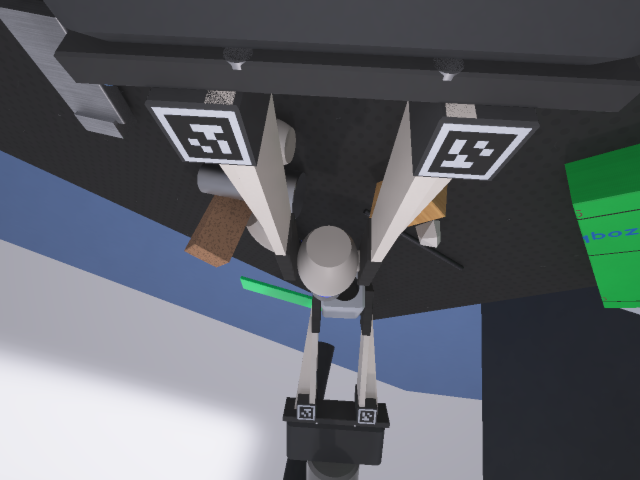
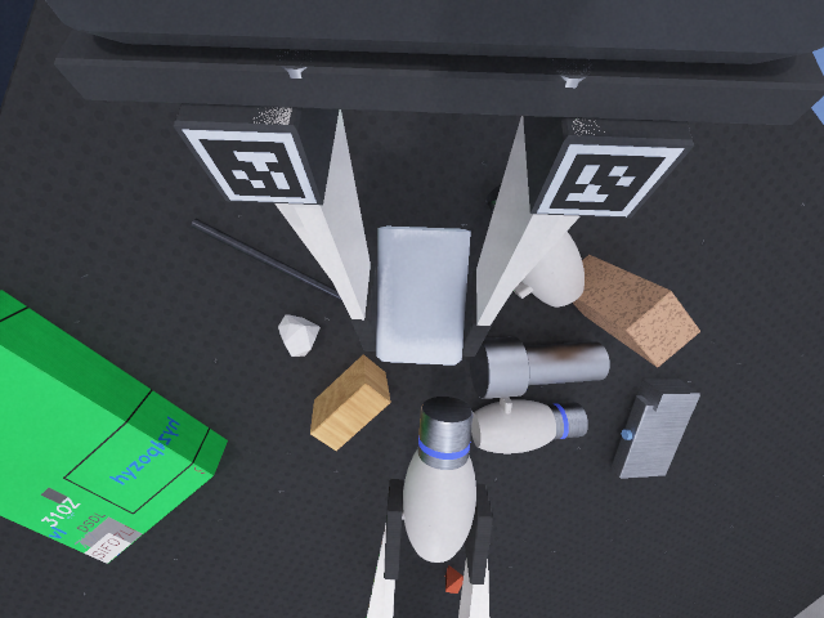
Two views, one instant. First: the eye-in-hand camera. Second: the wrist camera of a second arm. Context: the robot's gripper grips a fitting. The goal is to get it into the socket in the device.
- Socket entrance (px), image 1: (344, 286)
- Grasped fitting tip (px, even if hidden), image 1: (326, 285)
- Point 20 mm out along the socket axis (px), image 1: (345, 280)
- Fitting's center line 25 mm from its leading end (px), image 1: (326, 275)
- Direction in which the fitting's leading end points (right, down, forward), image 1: [0.00, 0.40, 0.92]
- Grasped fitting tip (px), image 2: (447, 408)
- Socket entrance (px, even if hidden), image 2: (417, 349)
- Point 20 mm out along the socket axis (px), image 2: (415, 391)
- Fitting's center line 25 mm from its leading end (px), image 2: (442, 457)
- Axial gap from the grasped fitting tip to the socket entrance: 24.7 mm
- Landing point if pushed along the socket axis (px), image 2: (450, 355)
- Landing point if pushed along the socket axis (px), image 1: (326, 292)
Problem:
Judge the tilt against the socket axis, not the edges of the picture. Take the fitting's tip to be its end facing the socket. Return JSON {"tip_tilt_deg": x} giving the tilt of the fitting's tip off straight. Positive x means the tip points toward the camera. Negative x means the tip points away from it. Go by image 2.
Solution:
{"tip_tilt_deg": 2}
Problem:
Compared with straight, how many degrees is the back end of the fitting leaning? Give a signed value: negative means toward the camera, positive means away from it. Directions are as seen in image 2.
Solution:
+2°
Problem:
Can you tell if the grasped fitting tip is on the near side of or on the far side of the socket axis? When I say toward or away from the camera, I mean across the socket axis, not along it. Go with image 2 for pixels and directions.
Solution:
Near side
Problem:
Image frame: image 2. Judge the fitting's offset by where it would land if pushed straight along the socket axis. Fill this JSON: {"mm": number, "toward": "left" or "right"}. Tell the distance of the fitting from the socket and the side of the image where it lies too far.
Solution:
{"mm": 14.4, "toward": "right"}
